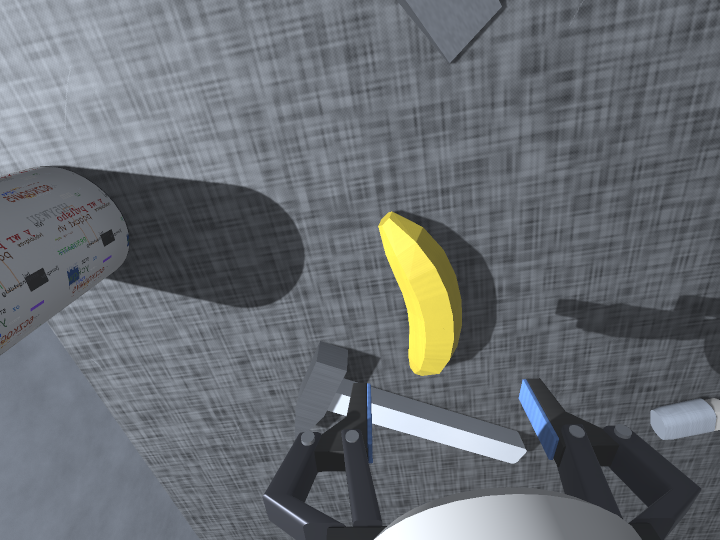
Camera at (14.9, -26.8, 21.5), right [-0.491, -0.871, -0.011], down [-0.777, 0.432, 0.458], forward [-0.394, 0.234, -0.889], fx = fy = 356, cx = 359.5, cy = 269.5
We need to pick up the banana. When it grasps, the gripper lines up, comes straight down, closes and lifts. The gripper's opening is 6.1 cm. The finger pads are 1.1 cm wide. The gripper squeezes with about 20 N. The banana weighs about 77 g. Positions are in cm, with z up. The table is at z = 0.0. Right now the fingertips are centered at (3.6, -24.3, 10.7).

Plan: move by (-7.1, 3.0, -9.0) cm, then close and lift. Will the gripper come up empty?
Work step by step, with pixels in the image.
Open fingertips: (379, 375) and (463, 373)
Their height above the table: 1.7 cm
Way in: clear.
The fingers overlap it by 0.5 cm from their tips.
They meet a corner or a slope.
That's too steep for friction to hold.
Answer: Yes.

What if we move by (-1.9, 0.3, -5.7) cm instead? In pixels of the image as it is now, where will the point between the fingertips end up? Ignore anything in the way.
(432, 338)

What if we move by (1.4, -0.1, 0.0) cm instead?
(433, 365)

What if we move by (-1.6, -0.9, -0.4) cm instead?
(478, 400)

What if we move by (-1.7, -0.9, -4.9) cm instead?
(455, 337)
